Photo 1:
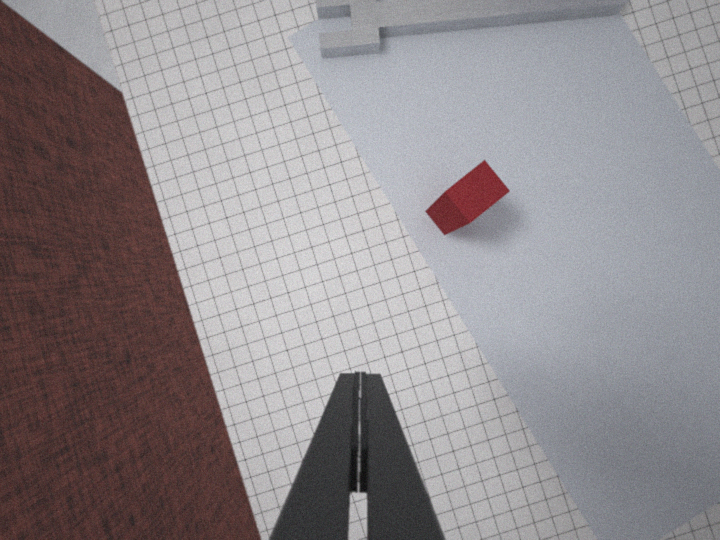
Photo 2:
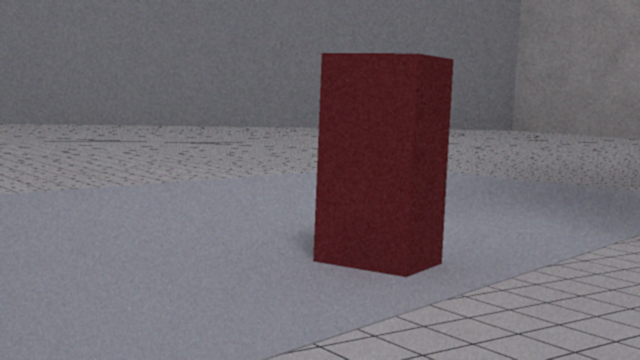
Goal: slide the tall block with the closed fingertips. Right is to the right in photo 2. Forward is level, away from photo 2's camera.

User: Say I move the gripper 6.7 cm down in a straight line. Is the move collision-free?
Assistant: Yes
